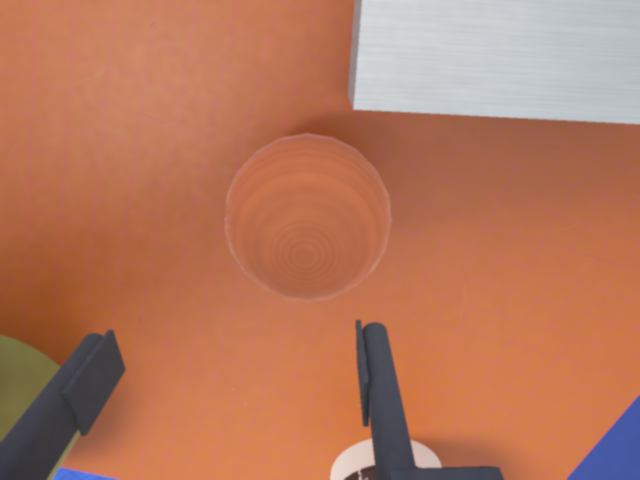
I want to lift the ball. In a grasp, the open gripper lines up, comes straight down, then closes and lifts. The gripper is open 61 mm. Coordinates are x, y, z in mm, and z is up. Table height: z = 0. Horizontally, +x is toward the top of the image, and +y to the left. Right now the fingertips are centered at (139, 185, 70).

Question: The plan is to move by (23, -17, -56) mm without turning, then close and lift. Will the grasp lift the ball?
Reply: Yes
